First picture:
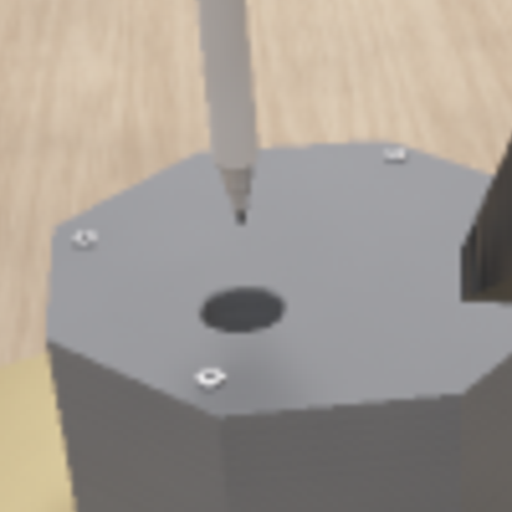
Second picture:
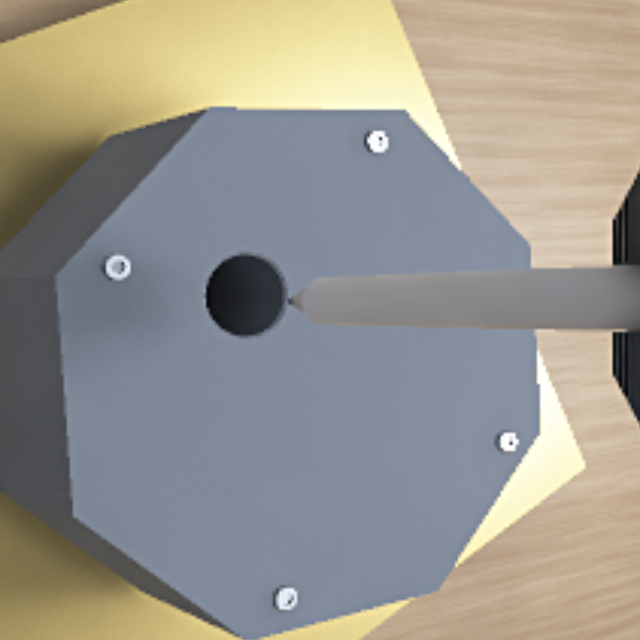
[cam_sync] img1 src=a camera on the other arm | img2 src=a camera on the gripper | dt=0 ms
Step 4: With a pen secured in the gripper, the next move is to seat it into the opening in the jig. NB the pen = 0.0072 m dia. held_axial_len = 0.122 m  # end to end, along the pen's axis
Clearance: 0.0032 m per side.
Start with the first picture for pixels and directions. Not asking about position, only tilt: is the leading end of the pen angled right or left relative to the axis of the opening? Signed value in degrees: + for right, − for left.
0
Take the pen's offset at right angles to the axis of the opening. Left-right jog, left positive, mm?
1.0 mm
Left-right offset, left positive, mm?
-1.0 mm
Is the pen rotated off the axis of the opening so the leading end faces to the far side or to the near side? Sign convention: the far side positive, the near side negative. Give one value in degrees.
0
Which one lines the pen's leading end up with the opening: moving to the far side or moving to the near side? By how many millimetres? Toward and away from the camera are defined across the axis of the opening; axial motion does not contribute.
0.4 mm to the near side
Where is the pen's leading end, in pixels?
(241, 224)
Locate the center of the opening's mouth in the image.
(242, 308)
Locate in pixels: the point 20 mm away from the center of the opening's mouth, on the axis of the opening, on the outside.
(232, 199)
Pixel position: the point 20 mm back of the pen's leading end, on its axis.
(231, 107)
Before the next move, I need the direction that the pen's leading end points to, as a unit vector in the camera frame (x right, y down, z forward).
[-0.02, 0.82, 0.58]
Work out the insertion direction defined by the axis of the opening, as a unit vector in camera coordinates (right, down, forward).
[-0.02, 0.81, 0.58]
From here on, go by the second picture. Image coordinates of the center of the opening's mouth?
(246, 295)
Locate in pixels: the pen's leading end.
(290, 301)
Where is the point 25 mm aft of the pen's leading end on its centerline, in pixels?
(367, 300)
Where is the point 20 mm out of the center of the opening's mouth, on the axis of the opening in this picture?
(300, 294)
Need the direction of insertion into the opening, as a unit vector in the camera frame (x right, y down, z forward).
[-0.66, 0.02, 0.75]
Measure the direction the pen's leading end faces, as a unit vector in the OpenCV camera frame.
[-0.66, 0.03, 0.75]
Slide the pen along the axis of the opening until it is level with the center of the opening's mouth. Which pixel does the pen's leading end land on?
(249, 301)
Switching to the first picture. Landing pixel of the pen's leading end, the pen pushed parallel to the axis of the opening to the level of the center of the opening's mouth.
(248, 306)
